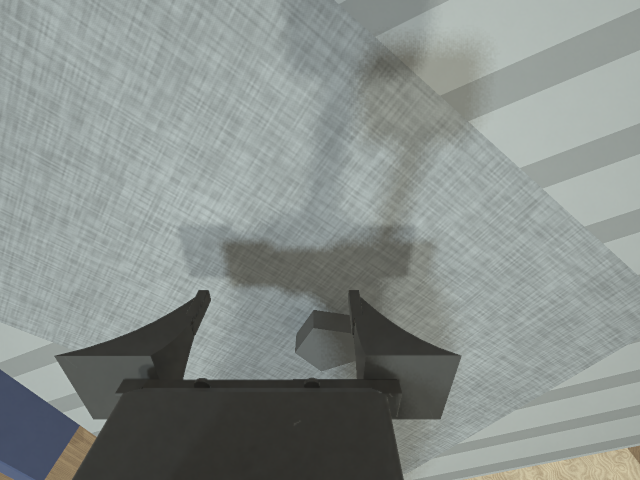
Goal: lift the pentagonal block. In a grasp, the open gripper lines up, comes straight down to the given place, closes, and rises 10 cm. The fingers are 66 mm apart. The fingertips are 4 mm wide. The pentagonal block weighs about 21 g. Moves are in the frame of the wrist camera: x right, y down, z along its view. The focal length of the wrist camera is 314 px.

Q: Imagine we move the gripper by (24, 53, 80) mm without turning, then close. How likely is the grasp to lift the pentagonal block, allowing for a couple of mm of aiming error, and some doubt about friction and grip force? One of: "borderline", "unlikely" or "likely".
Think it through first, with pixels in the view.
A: Open fingertips: (280, 348) and (370, 348)
Their height above the table: 12 mm
Way in: clear.
The fingers overlap it by 6 mm from their tips.
Width at the pads: 42 mm
Once gripped, the pads press on it head-on.
Weight: about 21 g
Center of mass: (327, 340), 6 mm horizontally from the middle of where it's gripped
The pads can hold that.
Answer: likely

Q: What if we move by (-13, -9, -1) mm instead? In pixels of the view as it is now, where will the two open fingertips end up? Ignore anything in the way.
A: (181, 276) and (320, 276)

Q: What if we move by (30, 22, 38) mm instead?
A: (282, 320) and (391, 320)

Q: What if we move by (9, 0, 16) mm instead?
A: (237, 289) and (361, 289)

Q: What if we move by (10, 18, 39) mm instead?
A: (249, 314) and (358, 314)

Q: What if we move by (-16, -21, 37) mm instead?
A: (205, 248) and (315, 248)

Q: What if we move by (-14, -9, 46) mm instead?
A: (213, 268) and (319, 268)

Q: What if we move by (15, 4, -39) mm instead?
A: (214, 324) and (400, 324)
